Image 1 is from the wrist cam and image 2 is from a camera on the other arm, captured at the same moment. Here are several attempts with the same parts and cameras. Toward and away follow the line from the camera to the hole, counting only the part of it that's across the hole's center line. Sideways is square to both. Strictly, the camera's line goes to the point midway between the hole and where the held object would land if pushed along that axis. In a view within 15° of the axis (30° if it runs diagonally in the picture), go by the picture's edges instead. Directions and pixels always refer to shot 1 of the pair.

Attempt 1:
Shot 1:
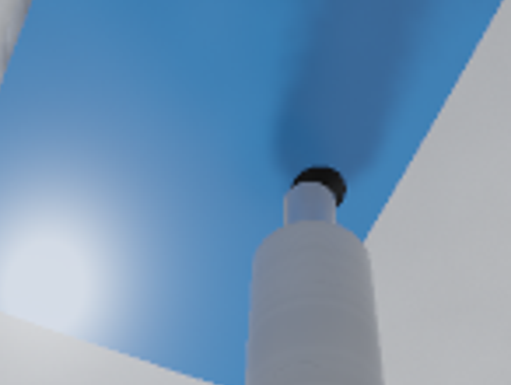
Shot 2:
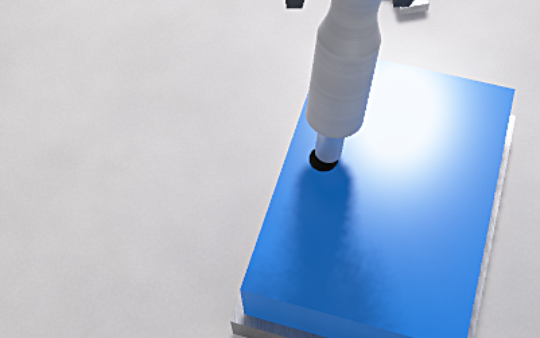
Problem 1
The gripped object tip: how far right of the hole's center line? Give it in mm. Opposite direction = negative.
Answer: -1.9
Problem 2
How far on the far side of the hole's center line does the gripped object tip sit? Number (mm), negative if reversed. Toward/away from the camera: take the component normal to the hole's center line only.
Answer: +0.7

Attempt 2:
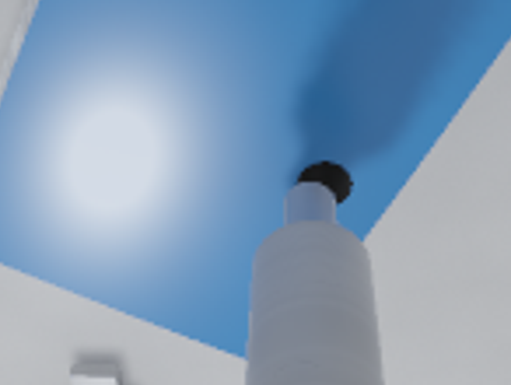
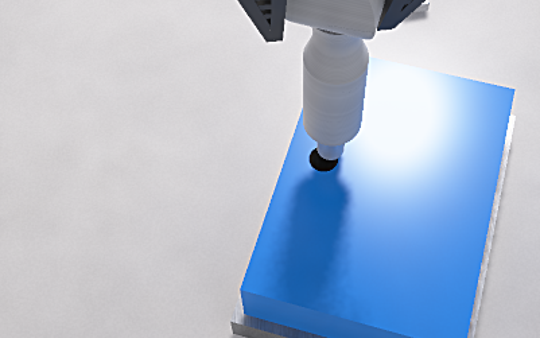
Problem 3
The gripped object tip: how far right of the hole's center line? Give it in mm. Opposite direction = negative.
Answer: -2.6
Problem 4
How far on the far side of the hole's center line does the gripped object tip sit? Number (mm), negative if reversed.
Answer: +1.4

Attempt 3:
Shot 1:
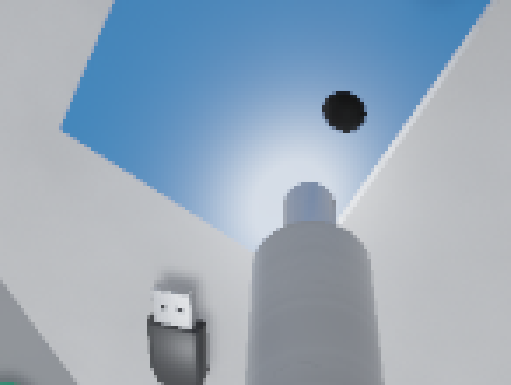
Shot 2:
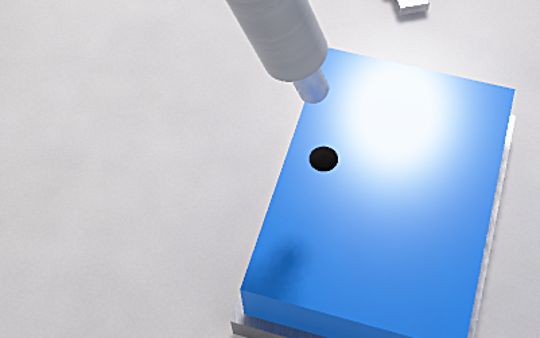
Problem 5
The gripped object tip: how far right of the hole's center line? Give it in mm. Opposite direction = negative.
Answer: +2.2
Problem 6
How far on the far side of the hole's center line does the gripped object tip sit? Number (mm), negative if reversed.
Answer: -3.1
